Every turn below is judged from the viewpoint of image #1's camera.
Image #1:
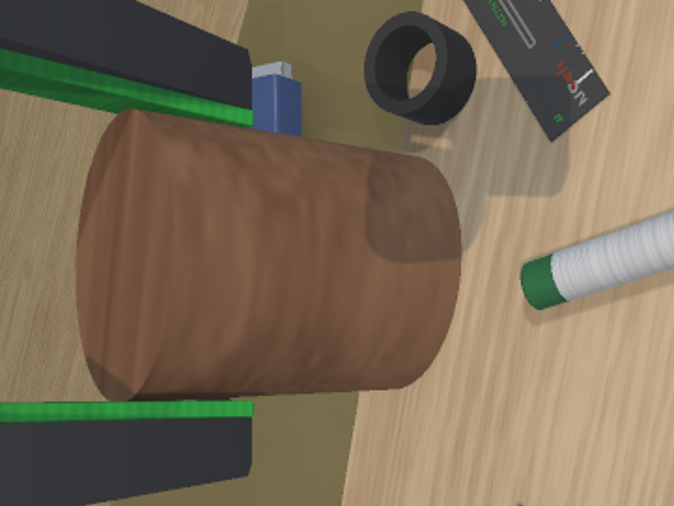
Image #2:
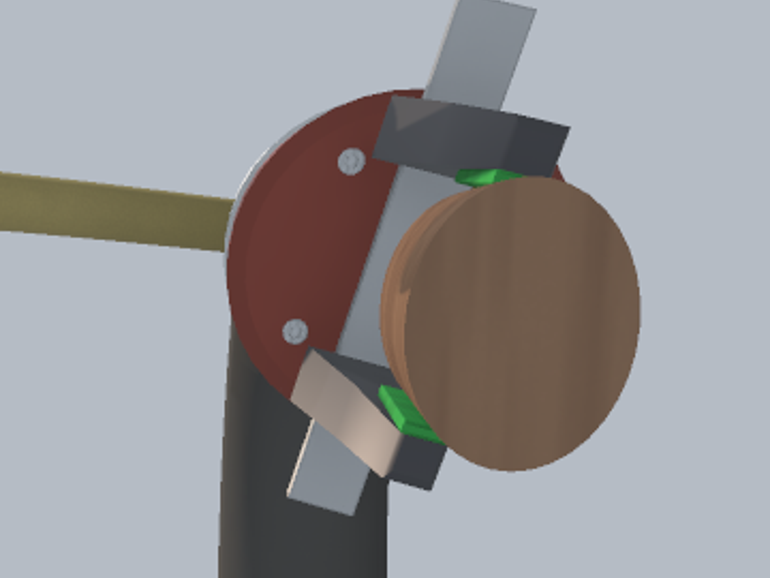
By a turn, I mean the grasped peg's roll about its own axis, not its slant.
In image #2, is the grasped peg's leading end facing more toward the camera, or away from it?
Toward

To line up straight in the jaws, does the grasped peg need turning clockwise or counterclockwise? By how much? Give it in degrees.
Counterclockwise, 17 deg

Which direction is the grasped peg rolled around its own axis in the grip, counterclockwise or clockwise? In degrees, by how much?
Clockwise, 17 deg
